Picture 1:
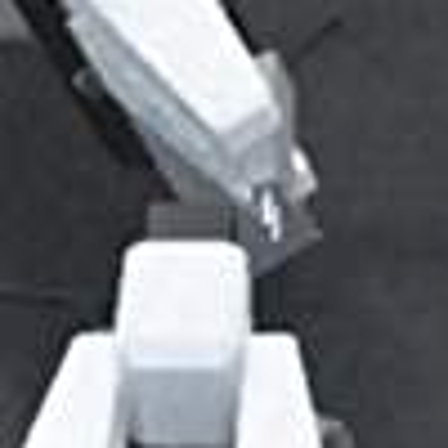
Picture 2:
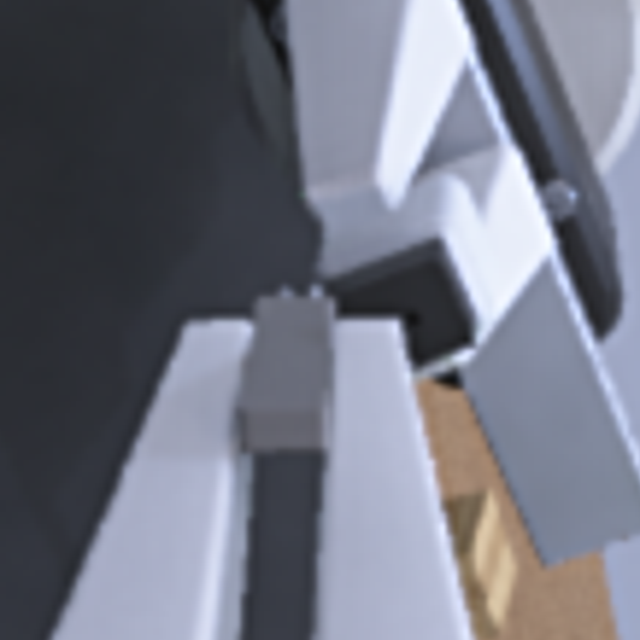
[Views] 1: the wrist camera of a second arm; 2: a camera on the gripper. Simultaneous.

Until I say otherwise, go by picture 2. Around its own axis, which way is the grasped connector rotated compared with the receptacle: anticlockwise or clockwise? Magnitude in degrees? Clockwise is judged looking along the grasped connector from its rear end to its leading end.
Hard to tell from this view: somewhere between 40° clockwise and 4° clockwise. I'd look again from closer, or from another side.

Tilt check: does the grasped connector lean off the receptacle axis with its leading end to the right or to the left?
Left

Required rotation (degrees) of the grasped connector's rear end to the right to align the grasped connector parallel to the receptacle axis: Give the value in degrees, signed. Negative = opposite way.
-4

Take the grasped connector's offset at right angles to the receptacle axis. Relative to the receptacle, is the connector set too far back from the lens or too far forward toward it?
Too far forward toward the lens, 3 mm.

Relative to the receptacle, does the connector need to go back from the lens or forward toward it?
Back from the lens, 3 mm.

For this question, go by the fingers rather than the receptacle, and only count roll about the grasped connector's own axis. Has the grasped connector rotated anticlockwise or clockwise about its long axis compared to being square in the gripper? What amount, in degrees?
Hard to tell from this view: somewhere between 6° clockwise and 30° anticlockwise. I'd look again from closer, or from another side.

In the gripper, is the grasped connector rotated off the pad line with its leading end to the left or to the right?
Left
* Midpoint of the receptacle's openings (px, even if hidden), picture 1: [195, 246]
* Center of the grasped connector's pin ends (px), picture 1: [272, 234]
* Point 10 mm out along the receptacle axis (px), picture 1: [201, 188]
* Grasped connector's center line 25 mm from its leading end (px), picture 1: [270, 96]
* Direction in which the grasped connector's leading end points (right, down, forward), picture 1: [0.03, 0.78, -0.63]
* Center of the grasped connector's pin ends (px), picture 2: [299, 293]
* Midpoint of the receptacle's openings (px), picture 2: [398, 324]
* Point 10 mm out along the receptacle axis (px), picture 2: [391, 363]
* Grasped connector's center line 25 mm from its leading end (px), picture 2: [286, 404]
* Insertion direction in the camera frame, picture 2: [0.02, -0.41, 0.91]
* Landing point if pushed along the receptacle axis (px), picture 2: [309, 265]
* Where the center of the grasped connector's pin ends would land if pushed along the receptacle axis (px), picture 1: [270, 281]
